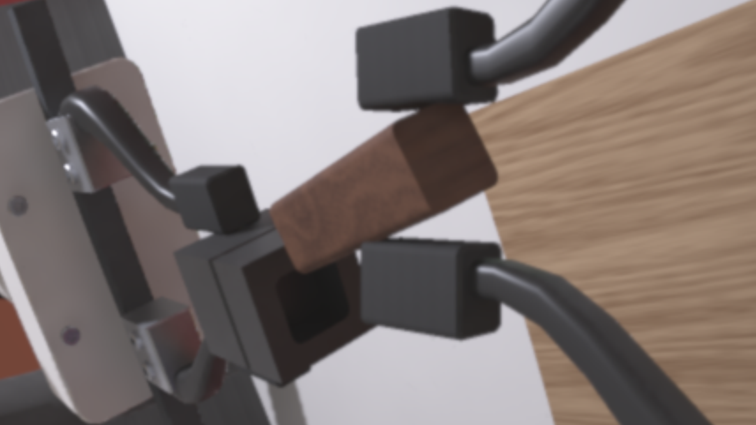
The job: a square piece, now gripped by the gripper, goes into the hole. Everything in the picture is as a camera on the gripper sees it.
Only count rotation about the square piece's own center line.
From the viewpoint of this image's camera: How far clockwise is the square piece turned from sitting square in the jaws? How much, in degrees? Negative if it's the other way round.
-19

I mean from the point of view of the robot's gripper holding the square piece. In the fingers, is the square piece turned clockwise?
no
